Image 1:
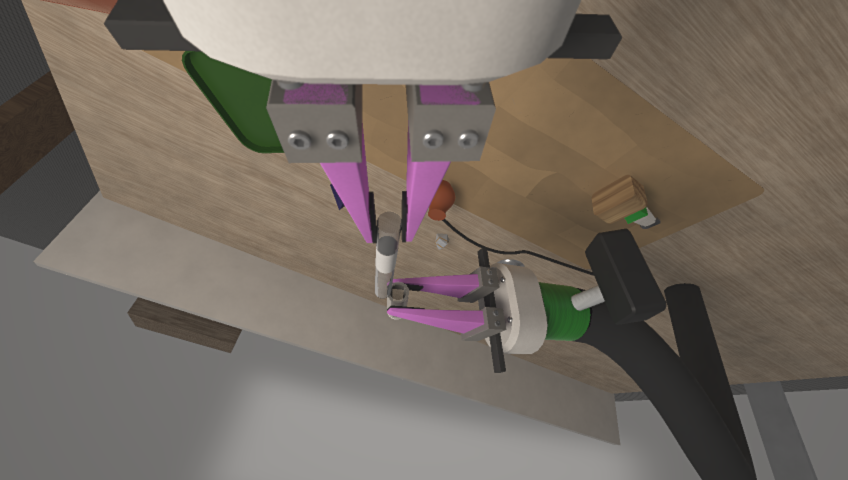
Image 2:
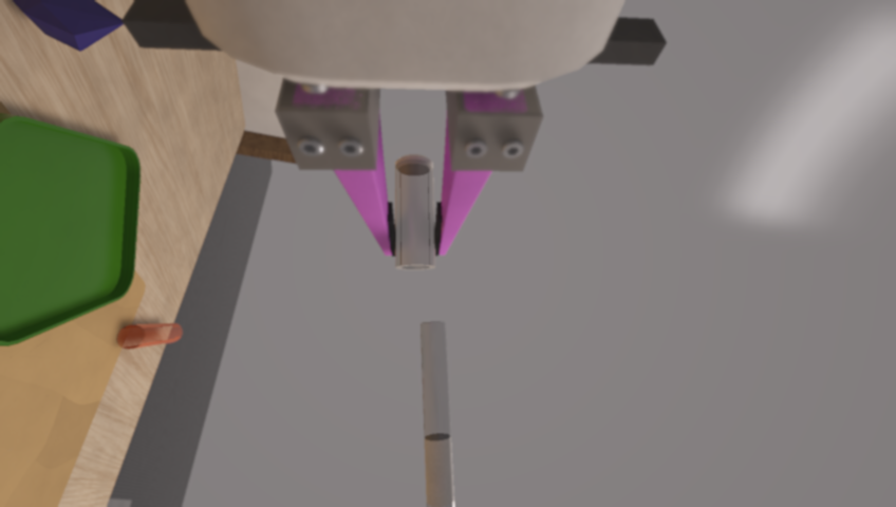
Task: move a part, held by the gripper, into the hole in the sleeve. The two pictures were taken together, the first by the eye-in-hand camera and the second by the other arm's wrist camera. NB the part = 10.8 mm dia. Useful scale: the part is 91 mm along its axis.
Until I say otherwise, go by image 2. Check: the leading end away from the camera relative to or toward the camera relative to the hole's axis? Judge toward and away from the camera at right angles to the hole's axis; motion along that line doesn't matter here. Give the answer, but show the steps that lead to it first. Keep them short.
Image 2: leading end at (432, 322), hole at (415, 267)
Image 1: leading end at (382, 291), hole at (398, 292)
Let g be the gap along the axis, d the offset away from image 2's camera, and s the offset to the right in image 2
s ≈ 6.8 mm
In image 2 it looks 23.5 mm out along the axis: 0.99 g + 0.13 d = 23.5
In image 1 it looks -10.0 mm across the axis (right is positive): -0.99 d + 0.11 s = -10.0
Solving: g = 22.3 mm, d = 10.9 mm
Answer: away
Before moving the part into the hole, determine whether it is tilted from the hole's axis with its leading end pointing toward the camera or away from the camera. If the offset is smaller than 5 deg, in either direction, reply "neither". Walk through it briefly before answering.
Leading end at (432, 322)
50 mm back along its center line: (438, 449)
If it were straight, that would be at (435, 447)
The difference has a component of 1.9 px toward the camera
At about 0.9 px/mm, that's 1.9 / 0.9 = 2.1 mm
Its back end leans asin(2.1 / 50) = 2° that way, so its leading end points away from the camera
Answer: neither
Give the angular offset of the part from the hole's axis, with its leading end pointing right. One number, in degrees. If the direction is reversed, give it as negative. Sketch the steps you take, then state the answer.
Leading end at (432, 322)
50 mm back along its center line: (438, 449)
If it were straight, that would be at (435, 447)
The difference has a component of 2.5 px right
At about 2.49 px/mm, that's 2.5 / 2.49 = 1.0 mm
Its back end leans asin(1.0 / 50) = 1° that way, so its leading end points left
Answer: -1
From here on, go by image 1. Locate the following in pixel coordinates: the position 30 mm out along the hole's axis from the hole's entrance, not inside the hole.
(399, 276)
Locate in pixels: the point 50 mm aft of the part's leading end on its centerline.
(385, 260)
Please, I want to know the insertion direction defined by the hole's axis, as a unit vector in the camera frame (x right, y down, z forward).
[-0.09, 0.47, 0.88]
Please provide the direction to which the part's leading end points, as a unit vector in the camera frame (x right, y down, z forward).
[-0.14, 0.46, 0.88]
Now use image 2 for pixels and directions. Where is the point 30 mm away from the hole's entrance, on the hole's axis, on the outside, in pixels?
(416, 343)
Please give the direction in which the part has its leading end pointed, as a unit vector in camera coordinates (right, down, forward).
[-0.05, -0.98, 0.21]
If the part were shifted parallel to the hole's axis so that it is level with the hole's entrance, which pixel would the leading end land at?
(431, 270)
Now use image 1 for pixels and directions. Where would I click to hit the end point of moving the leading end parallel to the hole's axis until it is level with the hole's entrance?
(383, 301)
